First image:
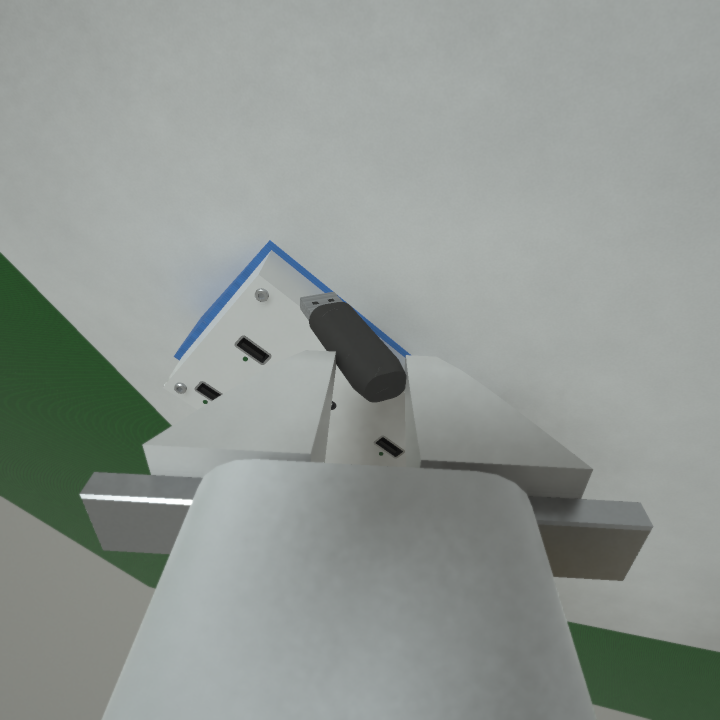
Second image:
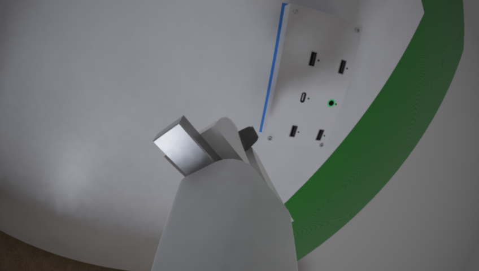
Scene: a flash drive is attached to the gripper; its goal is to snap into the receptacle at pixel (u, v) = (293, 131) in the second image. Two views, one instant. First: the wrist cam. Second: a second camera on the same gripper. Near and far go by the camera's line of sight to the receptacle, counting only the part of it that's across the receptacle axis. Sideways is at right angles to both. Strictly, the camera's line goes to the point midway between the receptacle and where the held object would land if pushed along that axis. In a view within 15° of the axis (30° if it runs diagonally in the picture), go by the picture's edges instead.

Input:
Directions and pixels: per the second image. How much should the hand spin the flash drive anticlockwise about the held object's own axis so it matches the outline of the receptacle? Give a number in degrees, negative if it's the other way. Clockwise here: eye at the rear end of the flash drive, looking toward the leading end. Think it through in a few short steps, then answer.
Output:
Across its leading end, its midline runs from [250, 126] to [256, 138]
Matched to the receptacle, that would run from [255, 126] to [252, 139]
So it's rolled about 40° anticlockwise
Final answer: -40
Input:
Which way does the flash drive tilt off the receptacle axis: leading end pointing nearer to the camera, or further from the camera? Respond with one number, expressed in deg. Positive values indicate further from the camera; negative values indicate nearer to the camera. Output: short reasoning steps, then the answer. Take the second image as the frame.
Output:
Leading end at [253, 132]
30 mm back along its center line: [245, 138]
If it were straight, that would be at [254, 153]
The difference has a component of 14.2 px nearer to the camera
At about 1.09 px/mm, that's 14.2 / 1.09 = 13.0 mm
Its rear end leans asin(13.0 / 30) = 26° that way, so its leading end points further from the camera
Final answer: 26
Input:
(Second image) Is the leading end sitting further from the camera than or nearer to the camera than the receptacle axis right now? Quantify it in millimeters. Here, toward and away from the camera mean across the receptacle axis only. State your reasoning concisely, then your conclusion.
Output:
The second image: leading end at [253, 132], receptacle at [293, 131]
The first image: leading end at [317, 300], receptacle at [253, 350]
Let g be the gap along the axis, d the offset away from the second image's camera, and s the offset to the right in the second image
s ≈ -36.9 mm
In the second image it looks -11.4 mm out along the axis: 0.56 g + 0.82 d + 0.14 s = -11.4
In the first image it looks 12.8 mm across the axis (right is positive): -0.99 d + 0.12 s = 12.8
Solving: g = 14.3 mm, d = -17.4 mm
Final answer: 17.4 mm nearer
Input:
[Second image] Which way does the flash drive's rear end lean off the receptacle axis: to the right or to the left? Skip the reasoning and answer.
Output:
left
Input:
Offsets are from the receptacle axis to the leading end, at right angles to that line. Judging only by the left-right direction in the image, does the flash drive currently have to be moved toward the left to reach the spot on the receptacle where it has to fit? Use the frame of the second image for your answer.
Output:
No
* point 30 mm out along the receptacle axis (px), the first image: [233, 398]
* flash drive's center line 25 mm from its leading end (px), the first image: [346, 337]
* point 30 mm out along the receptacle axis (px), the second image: [300, 149]
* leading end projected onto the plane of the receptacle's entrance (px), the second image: [253, 124]
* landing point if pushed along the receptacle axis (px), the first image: [322, 281]
